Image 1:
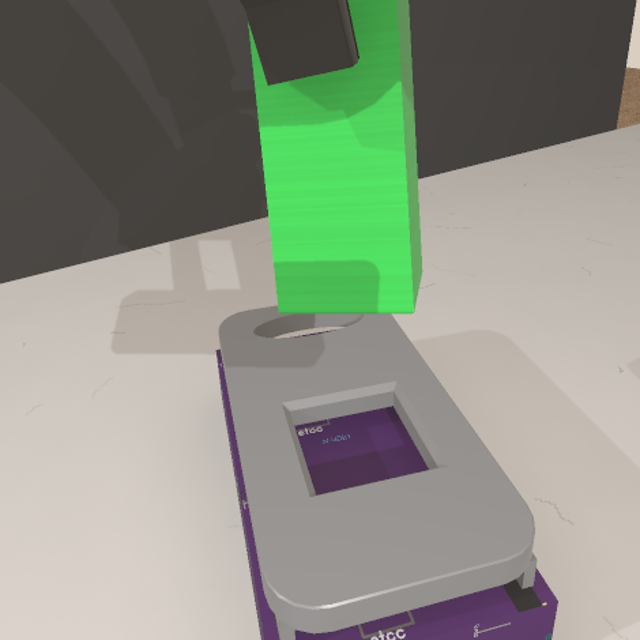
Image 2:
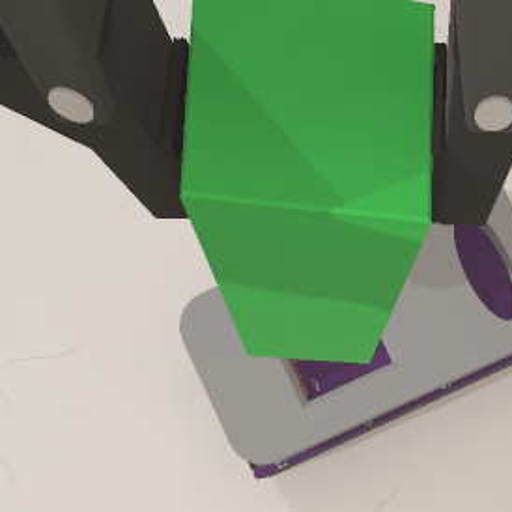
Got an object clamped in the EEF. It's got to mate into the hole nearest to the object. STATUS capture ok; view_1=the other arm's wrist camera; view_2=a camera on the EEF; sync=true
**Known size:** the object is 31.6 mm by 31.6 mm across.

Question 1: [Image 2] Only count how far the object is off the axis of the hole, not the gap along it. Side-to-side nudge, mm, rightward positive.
-1.5 mm
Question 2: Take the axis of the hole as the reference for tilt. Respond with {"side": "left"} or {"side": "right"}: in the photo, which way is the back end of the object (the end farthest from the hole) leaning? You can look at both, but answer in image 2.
{"side": "right"}
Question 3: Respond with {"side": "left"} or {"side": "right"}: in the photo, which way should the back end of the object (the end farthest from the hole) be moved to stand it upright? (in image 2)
{"side": "left"}
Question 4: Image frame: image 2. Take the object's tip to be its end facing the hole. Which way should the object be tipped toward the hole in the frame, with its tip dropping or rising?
rising
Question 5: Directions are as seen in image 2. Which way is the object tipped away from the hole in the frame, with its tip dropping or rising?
dropping
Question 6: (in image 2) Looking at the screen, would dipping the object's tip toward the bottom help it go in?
No
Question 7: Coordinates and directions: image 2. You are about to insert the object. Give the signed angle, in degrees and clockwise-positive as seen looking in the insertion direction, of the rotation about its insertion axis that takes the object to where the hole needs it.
-26.5°
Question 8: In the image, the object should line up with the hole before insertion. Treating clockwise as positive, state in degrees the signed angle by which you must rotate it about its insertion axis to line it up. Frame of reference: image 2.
-26.5°
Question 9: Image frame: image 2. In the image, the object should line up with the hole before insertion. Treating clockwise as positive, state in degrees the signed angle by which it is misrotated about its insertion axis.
+26.5°
